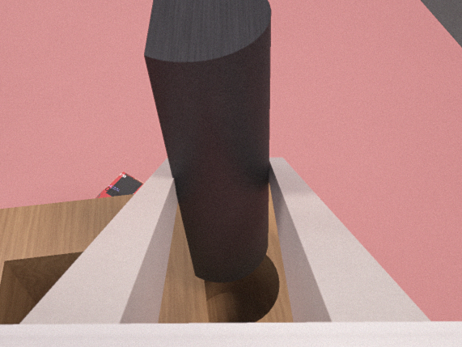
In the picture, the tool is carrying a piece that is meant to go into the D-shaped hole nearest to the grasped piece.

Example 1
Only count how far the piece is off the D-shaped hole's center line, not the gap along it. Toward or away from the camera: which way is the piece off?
Away from the camera
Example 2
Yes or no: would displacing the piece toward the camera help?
Yes
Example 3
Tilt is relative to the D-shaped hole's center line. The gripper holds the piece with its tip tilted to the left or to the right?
The tip is tilted to the right.
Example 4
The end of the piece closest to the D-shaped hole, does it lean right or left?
It leans right.
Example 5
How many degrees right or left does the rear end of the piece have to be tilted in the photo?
3° right.
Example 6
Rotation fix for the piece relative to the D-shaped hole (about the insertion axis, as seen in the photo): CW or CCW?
CCW
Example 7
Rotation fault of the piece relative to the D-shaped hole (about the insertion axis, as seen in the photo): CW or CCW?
CW
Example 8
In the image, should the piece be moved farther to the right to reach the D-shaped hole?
Yes
